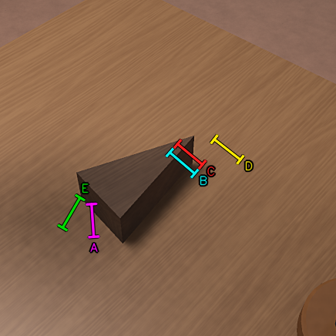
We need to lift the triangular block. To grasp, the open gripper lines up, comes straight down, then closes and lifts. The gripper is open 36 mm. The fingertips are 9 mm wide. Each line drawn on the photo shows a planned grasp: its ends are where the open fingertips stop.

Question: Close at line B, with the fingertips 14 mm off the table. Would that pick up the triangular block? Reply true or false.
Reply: true
